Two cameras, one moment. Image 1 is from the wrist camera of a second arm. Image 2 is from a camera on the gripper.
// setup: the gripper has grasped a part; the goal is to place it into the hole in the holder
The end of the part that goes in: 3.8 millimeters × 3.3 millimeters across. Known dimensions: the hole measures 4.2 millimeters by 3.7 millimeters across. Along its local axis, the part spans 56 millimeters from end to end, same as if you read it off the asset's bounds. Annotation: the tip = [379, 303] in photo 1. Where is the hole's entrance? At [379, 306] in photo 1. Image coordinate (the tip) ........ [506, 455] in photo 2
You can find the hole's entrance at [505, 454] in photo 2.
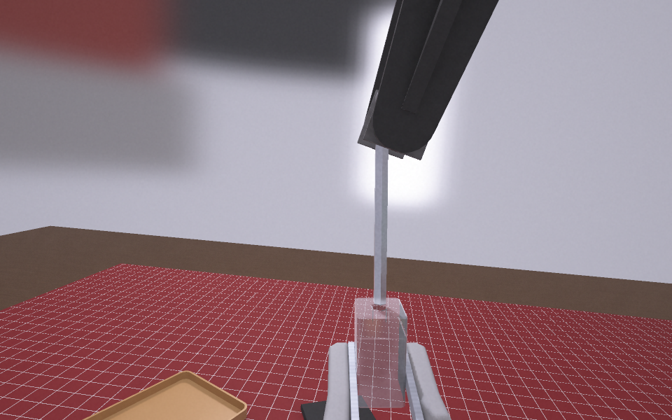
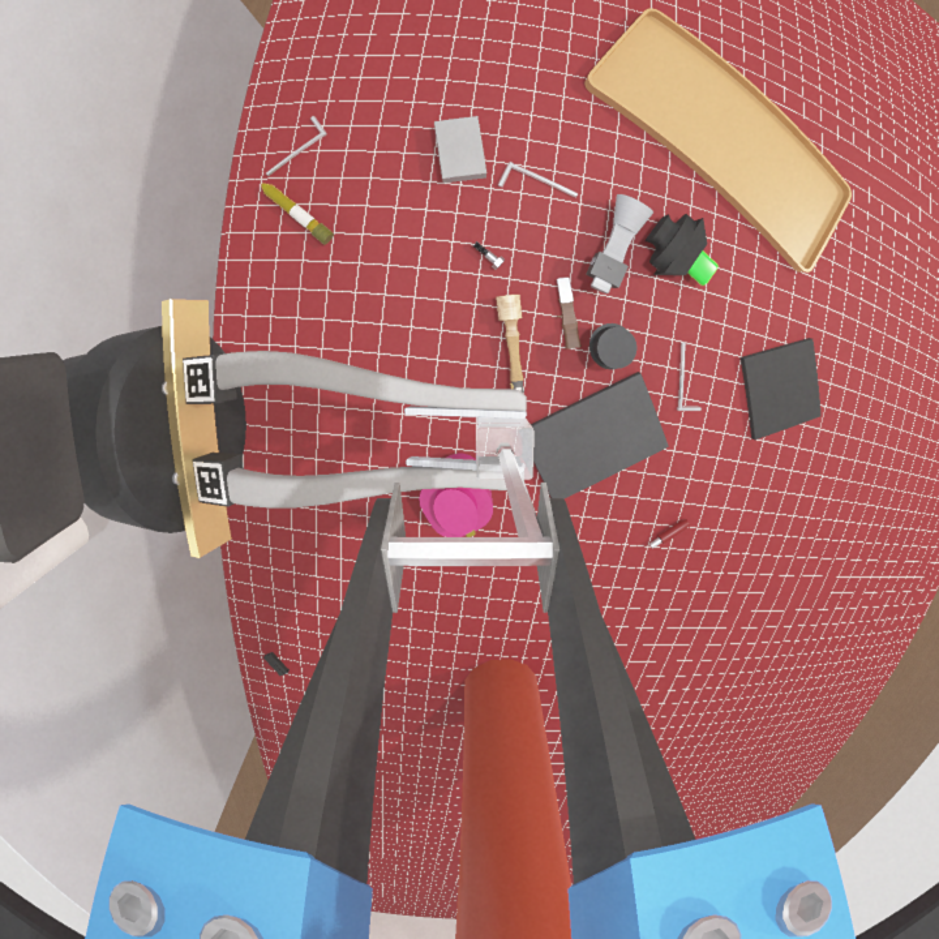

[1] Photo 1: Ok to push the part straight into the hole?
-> Yes. It's lined up and straight, so guide it straight in.
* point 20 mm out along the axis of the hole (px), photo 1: [380, 235]
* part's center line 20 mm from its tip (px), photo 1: [380, 231]
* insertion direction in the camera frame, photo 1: [0.00, 0.99, 0.14]
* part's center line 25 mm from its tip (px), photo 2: [515, 485]
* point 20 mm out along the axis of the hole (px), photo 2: [512, 477]
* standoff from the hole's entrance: 1.0 mm
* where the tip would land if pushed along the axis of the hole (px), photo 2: [505, 454]
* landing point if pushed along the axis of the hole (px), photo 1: [379, 306]
